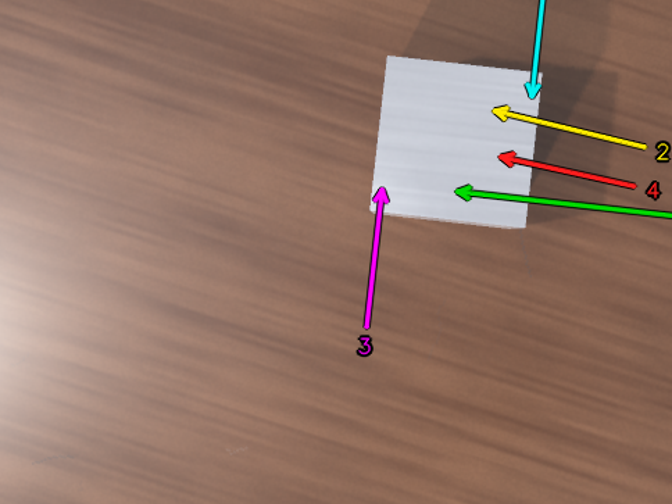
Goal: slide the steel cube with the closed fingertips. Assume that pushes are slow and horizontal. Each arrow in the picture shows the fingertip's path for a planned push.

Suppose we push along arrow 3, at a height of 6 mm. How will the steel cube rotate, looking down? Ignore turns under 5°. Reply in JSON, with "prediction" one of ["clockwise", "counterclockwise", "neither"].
{"prediction": "clockwise"}

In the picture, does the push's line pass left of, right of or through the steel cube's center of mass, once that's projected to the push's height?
Left of it

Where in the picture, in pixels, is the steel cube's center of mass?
[452, 148]

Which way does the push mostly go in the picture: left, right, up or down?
up

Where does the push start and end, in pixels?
From [366, 327] to [382, 189]
